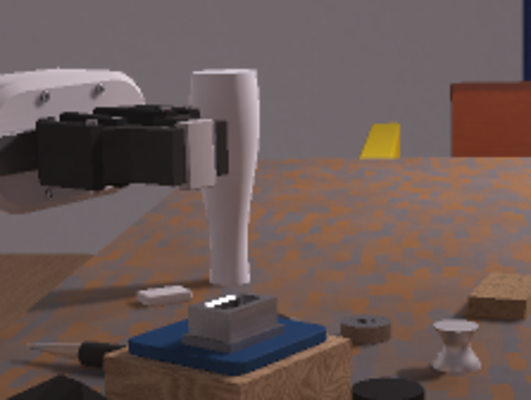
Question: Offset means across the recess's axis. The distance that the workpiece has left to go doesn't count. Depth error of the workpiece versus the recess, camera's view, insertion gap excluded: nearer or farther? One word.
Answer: farther
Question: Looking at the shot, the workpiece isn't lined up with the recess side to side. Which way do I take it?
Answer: Right
